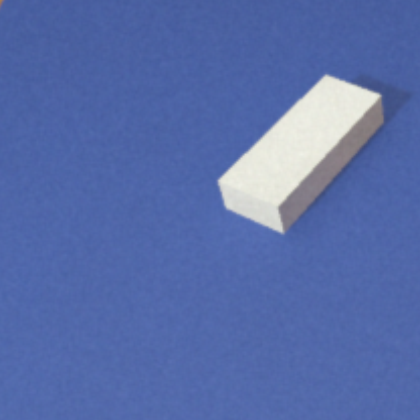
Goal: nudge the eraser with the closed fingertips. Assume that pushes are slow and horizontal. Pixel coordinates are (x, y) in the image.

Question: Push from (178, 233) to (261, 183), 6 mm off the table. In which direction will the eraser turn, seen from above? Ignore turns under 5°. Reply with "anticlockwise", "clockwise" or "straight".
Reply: straight
